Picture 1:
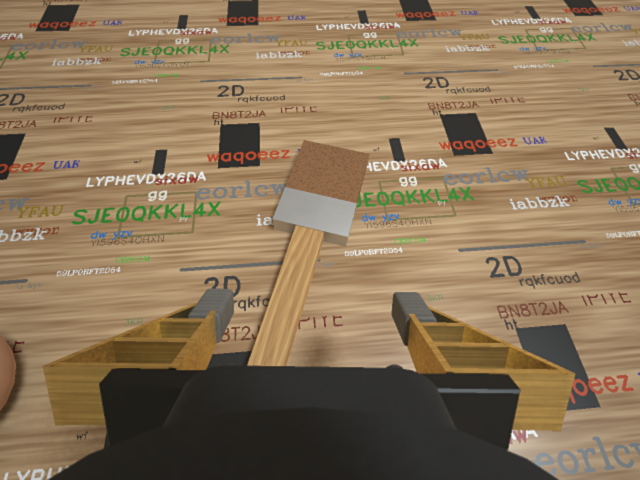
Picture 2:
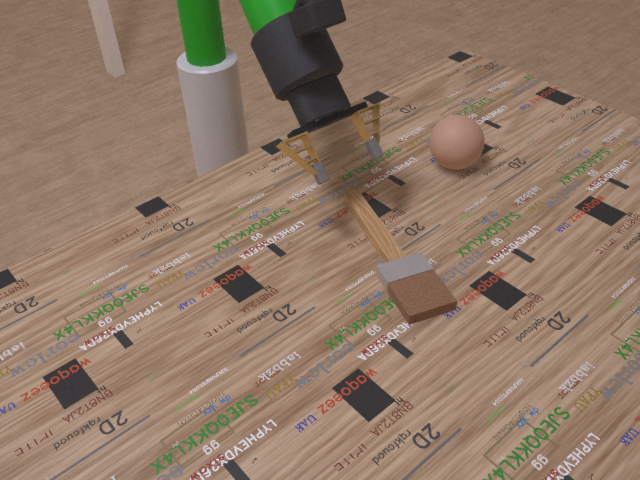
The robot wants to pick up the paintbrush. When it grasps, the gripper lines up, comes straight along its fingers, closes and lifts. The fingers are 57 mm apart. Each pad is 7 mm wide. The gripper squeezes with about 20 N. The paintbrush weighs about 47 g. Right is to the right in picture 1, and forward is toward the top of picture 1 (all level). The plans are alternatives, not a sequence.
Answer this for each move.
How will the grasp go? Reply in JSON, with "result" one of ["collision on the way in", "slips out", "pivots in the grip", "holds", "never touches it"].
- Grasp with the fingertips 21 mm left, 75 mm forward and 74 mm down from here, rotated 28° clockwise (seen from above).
{"result": "collision on the way in"}
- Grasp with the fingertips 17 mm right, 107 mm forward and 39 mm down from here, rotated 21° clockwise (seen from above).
{"result": "never touches it"}
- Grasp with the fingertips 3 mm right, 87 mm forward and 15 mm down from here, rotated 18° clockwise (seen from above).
{"result": "never touches it"}
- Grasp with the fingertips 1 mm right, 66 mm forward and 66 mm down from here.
{"result": "holds"}
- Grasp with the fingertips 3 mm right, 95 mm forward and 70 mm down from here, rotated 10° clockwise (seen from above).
{"result": "holds"}
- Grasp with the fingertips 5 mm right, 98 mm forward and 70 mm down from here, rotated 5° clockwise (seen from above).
{"result": "holds"}
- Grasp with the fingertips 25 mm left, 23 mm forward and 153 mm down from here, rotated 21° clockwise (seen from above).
{"result": "collision on the way in"}
